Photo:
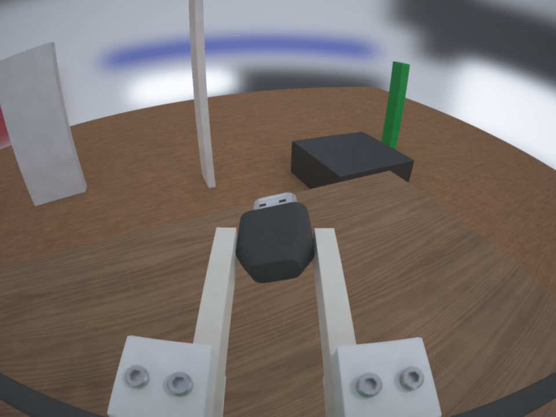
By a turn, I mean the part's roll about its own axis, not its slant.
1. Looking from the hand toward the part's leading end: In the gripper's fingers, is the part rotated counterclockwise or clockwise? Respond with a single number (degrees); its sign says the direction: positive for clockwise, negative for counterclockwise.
-15.7
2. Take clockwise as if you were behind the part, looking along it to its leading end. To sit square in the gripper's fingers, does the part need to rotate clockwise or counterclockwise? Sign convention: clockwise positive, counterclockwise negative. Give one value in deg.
15.7
